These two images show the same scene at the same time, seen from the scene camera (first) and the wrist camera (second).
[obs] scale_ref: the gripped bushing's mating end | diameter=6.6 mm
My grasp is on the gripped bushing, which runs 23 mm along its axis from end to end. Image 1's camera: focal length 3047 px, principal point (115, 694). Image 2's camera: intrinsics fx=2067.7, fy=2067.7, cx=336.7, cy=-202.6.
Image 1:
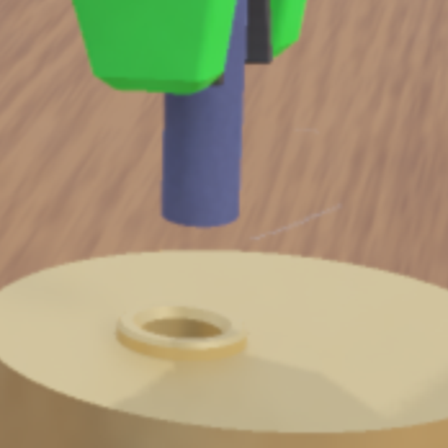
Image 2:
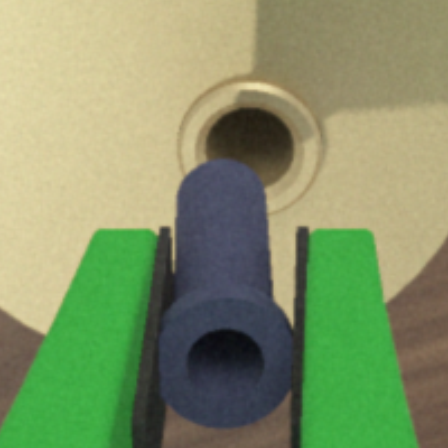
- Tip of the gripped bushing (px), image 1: (199, 214)
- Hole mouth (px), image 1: (182, 322)
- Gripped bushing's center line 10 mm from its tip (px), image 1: (203, 97)
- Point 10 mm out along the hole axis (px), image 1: (190, 207)
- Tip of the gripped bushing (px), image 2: (221, 201)
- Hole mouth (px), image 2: (249, 152)
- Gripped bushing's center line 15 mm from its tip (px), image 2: (223, 300)
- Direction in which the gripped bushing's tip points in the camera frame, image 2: [-0.06, -0.24, 0.97]
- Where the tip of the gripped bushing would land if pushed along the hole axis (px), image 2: (227, 151)
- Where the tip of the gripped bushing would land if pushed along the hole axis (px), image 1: (192, 317)

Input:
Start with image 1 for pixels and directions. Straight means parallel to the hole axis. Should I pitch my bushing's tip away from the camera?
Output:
No.

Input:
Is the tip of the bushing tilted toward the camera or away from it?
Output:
away

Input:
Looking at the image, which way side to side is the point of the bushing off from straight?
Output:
Right

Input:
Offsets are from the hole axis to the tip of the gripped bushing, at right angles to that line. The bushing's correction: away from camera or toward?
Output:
Toward the camera.

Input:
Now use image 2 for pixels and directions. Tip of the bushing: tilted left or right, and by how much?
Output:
Left by 4°

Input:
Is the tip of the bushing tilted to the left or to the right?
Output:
The tip is tilted to the left.
